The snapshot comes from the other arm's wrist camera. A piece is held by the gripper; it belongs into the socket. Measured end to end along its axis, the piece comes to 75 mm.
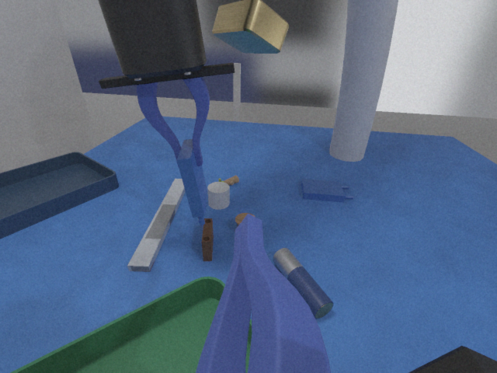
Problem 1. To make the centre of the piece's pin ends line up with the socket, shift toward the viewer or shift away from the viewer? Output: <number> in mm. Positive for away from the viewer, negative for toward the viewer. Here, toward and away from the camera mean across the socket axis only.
2.4
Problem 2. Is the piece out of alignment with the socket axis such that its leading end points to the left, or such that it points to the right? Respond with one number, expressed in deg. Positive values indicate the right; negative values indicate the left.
7
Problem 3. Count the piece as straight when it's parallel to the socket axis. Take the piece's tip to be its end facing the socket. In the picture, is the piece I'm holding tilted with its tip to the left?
No
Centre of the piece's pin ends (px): [203, 214]
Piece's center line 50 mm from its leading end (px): [193, 172]
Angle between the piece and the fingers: 0°
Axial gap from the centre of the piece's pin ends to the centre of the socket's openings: 22.4 mm
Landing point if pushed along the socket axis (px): [204, 231]
